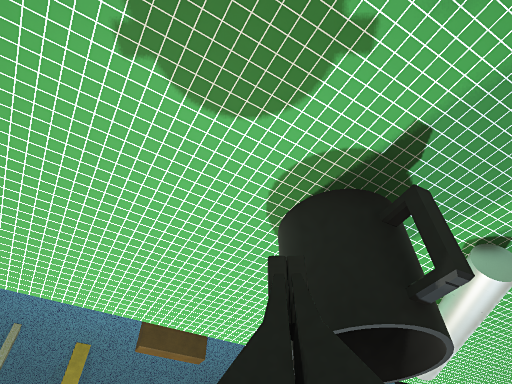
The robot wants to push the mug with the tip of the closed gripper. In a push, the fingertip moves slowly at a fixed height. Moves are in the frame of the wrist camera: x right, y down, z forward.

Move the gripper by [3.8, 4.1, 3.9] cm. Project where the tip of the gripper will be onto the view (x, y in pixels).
[353, 327]

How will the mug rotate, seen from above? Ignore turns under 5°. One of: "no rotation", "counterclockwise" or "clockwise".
no rotation
